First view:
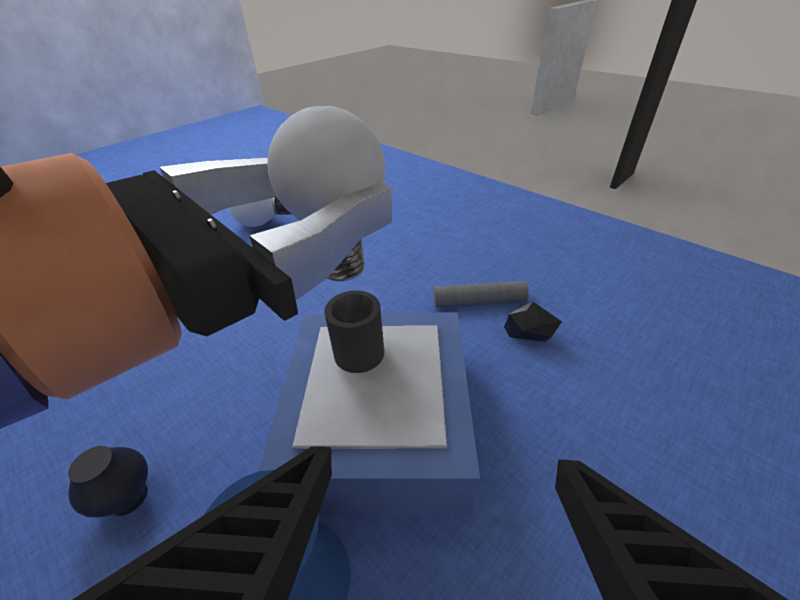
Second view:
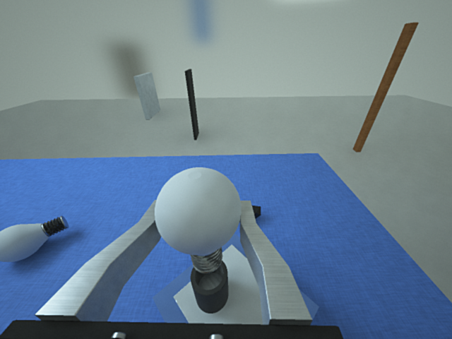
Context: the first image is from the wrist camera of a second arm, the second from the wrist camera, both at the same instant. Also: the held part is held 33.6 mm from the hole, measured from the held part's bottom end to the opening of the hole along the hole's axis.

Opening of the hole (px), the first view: (352, 307)
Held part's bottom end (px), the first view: (342, 268)
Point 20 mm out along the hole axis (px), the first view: (348, 283)
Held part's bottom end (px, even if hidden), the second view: (207, 258)
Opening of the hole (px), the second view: (209, 273)
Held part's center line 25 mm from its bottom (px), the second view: (204, 239)
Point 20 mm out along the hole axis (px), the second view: (207, 262)
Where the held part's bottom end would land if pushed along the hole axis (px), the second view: (210, 277)
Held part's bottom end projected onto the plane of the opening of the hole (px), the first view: (349, 311)

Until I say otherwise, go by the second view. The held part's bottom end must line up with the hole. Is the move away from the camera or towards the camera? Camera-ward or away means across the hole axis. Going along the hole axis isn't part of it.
Away

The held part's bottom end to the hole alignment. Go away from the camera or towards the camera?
Away

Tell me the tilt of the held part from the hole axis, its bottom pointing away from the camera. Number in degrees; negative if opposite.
-0.9

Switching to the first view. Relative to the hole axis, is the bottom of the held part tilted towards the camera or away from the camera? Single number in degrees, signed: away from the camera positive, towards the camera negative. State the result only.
-0.6
